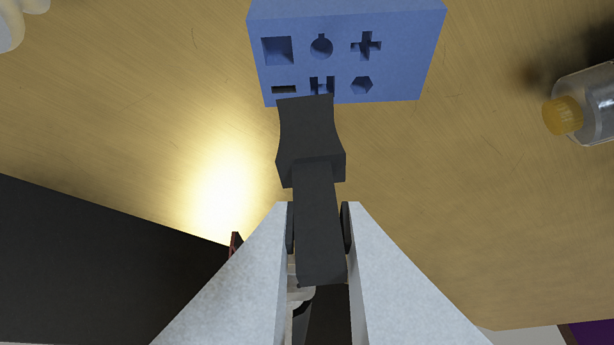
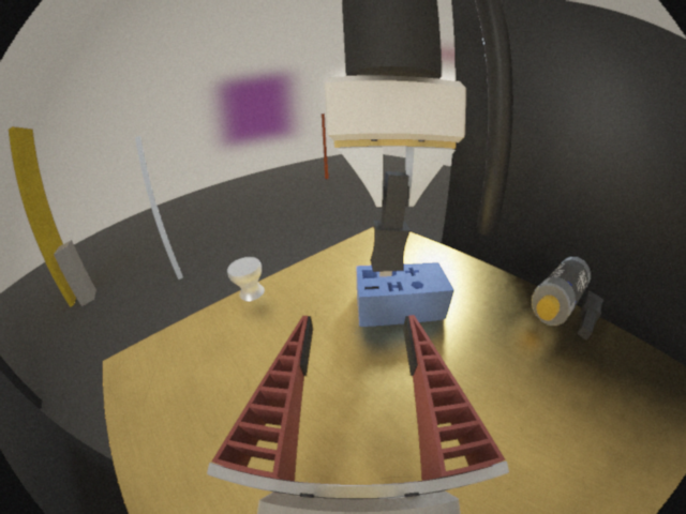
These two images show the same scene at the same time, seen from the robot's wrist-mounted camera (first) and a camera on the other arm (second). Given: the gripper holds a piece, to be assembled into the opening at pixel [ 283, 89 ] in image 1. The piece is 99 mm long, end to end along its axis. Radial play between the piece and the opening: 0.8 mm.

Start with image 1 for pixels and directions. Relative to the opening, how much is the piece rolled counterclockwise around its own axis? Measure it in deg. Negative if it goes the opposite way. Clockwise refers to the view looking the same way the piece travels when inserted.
2

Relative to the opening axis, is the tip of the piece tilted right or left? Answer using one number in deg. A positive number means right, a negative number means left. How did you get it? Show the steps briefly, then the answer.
Tip at [304, 97]
50 mm back along its center line: [311, 165]
If it were straight, that would be at [304, 166]
The difference has a component of 6.9 px right
At about 2.24 px/mm, that's 6.9 / 2.24 = 3.1 mm
Its tail end leans asin(3.1 / 50) = 4° that way, so its tip points left
=> -4

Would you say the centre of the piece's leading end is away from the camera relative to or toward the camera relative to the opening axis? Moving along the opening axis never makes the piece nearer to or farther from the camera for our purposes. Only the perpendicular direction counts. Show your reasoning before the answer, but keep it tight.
Image 1: tip at [304, 97], opening at [283, 89]
Image 2: tip at [385, 275], opening at [371, 287]
Let g be the gap along the axis, d the offset away from image 1's camera, and s the offset to the right in image 1
s ≈ 12.5 mm
In image 1 it looks 3.0 mm out along the axis: 0.57 g + 0.82 d - 0.05 s = 3.0
In image 2 it looks 11.8 mm out along the axis: 0.77 g - 0.63 d - 0.01 s = 11.8
Solving: g = 12.2 mm, d = -4.0 mm
=> Toward

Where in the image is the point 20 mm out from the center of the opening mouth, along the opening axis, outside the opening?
[281, 110]

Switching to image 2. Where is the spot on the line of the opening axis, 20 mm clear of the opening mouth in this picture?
[372, 271]

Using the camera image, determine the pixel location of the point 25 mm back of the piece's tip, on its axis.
[388, 253]

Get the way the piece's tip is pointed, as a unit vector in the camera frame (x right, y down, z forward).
[-0.03, 0.85, 0.53]

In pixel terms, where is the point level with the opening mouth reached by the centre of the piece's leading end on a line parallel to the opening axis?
[384, 285]

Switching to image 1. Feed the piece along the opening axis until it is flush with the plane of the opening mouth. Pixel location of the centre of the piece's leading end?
[304, 85]
